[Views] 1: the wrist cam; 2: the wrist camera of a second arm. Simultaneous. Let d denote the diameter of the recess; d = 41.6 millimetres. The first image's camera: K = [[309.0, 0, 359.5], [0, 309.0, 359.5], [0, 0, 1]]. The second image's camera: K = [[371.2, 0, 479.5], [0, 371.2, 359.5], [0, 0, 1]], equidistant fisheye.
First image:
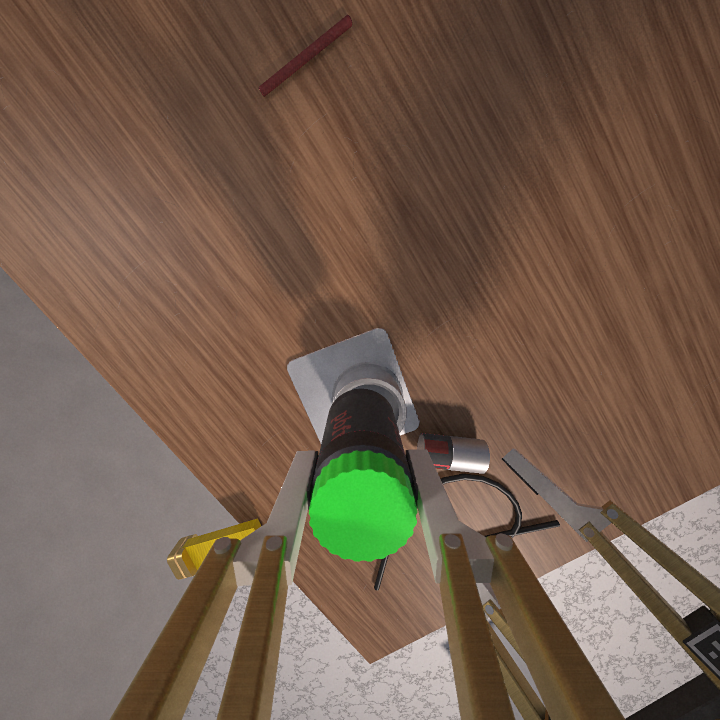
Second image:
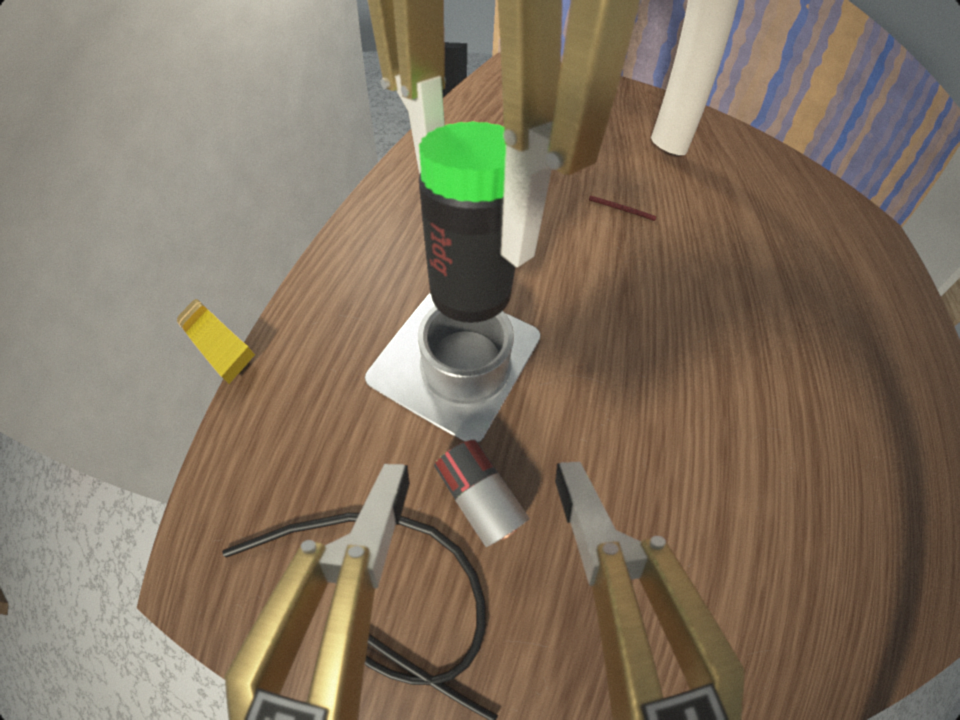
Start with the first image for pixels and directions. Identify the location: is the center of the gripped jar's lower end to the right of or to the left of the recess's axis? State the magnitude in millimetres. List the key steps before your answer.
Leading end at x=361, y=418, recess at x=368, y=414
Gap along the axis ≈ 23.3 mm
Pushed straight in, it lands at x=360, y=404
Its miss has a component of 7.5 px left
Scale that way ≈ 1.48 px/mm
Offset = 7.5 / 1.48 = 5.1 mm
Final answer: 5.1 mm left
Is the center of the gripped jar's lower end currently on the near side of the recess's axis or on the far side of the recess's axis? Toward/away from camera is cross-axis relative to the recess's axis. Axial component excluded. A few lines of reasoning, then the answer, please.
The first image: leading end at x=361, y=418, recess at x=368, y=414
The second image: leading end at x=470, y=292, recess at x=465, y=333
Let g be the gap along the axis, d the offset away from the first image's camera, and s the offset to the right in the first image
s ≈ -5.1 mm
In the first image it looks 2.3 mm out along the axis: 0.4 g + 0.91 d + 0.03 s = 2.3
In the second image it looks 20.3 mm out along the axis: 0.55 g - 0.55 d - 0.62 s = 20.3
Solving: g = 23.5 mm, d = -7.6 mm
Final answer: near side
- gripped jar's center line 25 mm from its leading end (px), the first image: x=361, y=439
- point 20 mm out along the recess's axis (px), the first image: x=369, y=427
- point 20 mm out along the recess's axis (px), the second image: x=465, y=310
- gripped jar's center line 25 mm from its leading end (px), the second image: x=471, y=256
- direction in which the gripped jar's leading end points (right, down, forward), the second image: [-0.03, 0.49, 0.87]
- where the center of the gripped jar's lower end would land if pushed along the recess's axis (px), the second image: x=470, y=319
